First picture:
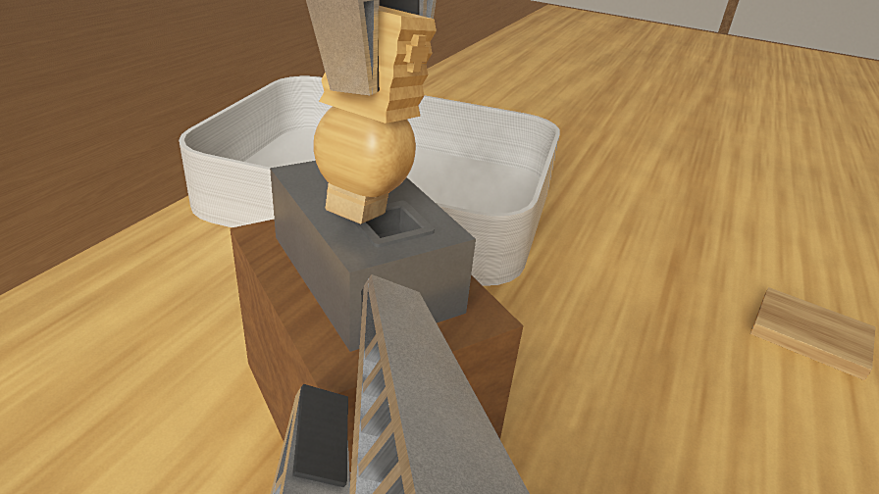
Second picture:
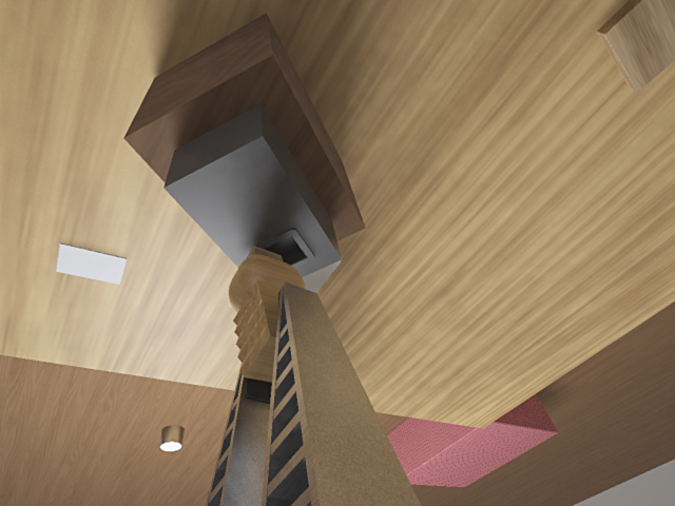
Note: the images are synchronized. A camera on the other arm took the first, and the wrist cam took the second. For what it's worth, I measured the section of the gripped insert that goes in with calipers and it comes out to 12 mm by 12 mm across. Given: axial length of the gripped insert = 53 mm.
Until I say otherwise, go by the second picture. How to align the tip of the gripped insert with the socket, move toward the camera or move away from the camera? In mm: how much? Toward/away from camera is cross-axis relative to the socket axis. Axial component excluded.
Toward, 0.8 mm
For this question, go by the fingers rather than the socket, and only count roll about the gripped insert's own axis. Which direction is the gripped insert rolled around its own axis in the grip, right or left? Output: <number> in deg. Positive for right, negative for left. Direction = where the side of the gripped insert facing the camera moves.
4
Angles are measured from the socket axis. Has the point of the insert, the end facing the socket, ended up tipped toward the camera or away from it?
Away from it
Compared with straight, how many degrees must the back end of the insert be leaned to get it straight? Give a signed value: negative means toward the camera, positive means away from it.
+9°
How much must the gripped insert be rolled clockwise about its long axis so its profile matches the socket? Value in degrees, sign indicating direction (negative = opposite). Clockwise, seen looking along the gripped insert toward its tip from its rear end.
30
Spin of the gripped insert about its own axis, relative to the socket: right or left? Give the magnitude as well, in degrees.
Left, 30°
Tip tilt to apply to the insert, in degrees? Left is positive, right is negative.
-7°
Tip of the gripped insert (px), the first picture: (355, 212)
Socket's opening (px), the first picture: (391, 220)
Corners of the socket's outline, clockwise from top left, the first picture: (360, 214), (400, 206), (422, 227), (380, 237)
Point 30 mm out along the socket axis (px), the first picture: (395, 120)
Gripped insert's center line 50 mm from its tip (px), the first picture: (383, 24)
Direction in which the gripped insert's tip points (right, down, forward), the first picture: [-0.19, 0.90, 0.40]
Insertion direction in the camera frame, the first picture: [-0.08, 0.83, 0.55]
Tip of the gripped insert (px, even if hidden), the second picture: (260, 261)
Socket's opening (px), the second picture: (285, 253)
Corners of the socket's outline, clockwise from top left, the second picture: (262, 250), (291, 236), (306, 257), (279, 270)
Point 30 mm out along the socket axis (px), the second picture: (291, 311)
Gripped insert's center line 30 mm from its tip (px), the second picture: (272, 310)
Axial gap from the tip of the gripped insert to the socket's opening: 2.9 mm
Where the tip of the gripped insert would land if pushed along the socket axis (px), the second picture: (260, 257)
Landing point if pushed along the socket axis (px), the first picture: (355, 220)
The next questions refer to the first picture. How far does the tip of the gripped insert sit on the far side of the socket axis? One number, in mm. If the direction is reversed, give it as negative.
-0.5
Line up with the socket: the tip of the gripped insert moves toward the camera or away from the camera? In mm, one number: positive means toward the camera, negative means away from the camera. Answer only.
-0.5
